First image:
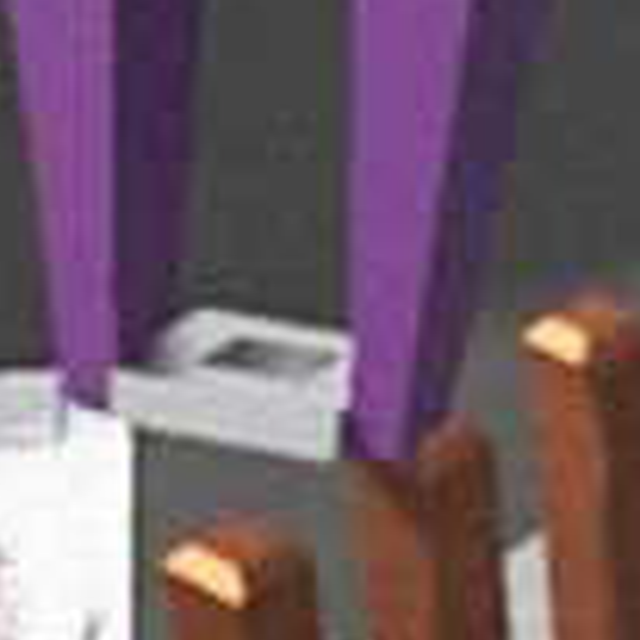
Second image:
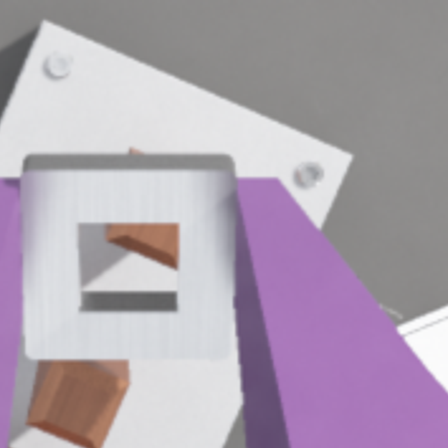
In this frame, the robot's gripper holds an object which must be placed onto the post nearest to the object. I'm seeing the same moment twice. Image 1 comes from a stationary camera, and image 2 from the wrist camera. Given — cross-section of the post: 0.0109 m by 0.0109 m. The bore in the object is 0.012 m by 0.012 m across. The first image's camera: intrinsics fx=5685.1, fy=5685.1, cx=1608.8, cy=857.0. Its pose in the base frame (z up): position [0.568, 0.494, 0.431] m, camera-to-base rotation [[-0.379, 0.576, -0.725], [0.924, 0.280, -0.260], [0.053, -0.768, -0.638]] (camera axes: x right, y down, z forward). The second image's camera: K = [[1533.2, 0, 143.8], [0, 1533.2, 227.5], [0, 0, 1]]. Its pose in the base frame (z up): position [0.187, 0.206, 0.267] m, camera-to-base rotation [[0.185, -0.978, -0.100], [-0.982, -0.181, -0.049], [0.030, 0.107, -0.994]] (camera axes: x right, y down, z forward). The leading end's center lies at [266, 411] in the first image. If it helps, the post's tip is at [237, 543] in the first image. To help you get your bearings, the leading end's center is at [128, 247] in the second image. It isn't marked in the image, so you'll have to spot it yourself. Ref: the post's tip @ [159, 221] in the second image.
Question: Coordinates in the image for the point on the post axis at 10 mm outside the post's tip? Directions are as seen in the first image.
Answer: [228, 467]

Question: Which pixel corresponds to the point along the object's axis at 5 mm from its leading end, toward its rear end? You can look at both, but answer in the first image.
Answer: [269, 365]

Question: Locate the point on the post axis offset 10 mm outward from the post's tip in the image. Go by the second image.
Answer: [162, 229]

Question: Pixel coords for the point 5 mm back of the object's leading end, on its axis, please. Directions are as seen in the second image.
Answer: [128, 265]

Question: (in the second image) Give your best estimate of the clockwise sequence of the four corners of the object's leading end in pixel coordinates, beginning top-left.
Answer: [22, 151], [234, 152], [228, 337], [28, 337]

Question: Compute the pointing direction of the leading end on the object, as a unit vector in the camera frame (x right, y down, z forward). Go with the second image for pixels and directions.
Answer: [-0.01, -0.43, 0.90]

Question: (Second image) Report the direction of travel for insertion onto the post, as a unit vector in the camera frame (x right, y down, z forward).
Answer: [-0.03, -0.11, 0.99]

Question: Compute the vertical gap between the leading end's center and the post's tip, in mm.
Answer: 17

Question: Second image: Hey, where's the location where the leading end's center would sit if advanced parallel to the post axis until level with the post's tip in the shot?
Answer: [126, 232]

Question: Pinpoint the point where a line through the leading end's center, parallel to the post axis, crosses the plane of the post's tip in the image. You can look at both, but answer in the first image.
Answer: [282, 542]

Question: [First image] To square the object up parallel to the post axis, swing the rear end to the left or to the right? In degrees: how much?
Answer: 9.4° left

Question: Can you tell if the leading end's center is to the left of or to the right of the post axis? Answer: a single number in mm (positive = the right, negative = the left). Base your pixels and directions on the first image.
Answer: +5

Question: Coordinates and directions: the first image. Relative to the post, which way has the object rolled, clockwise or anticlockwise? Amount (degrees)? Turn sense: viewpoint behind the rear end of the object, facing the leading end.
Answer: 23.5° anticlockwise

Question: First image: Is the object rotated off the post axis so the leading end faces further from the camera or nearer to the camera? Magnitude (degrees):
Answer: 17.0° nearer

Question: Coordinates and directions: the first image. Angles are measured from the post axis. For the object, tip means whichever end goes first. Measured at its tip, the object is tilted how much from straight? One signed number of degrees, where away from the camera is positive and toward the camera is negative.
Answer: -17.0°

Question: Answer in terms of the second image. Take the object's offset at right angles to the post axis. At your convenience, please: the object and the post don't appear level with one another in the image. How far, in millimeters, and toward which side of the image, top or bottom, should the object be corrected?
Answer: Toward the top, 1 mm
